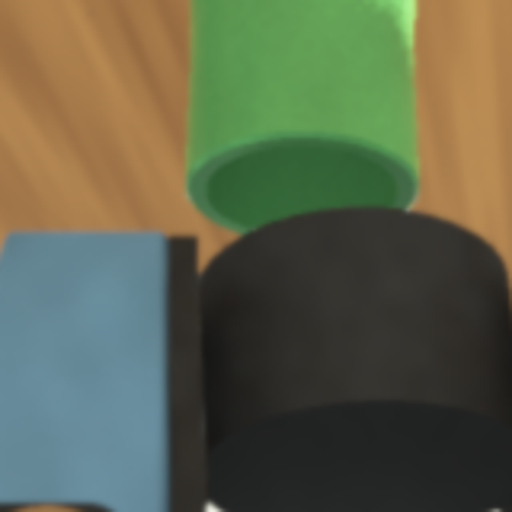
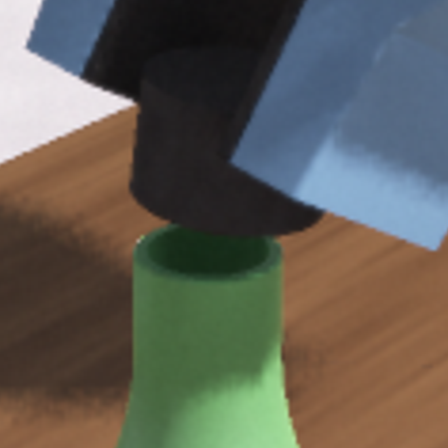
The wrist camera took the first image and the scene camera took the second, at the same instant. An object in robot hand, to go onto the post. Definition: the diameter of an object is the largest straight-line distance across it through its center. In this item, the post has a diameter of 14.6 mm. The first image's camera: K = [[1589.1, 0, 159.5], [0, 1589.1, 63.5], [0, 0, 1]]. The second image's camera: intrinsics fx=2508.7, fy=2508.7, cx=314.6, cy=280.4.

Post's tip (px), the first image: (301, 193)
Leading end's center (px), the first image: (350, 289)
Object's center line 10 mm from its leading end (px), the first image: (363, 444)
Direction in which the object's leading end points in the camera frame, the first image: [0.00, -0.78, 0.62]
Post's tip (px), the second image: (208, 249)
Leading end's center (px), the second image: (227, 199)
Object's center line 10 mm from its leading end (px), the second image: (240, 100)
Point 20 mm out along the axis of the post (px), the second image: (209, 55)
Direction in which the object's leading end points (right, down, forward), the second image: [-0.13, 0.91, 0.40]
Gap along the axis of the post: 6 mm
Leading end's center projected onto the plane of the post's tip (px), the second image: (226, 259)
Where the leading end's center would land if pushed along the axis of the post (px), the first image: (348, 196)
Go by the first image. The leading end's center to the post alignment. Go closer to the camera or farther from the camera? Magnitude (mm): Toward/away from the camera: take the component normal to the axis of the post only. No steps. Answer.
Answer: 0 mm
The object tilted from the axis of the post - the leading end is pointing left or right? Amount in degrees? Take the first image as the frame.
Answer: Left, 3 degrees
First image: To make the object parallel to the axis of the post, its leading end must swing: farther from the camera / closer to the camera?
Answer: Closer
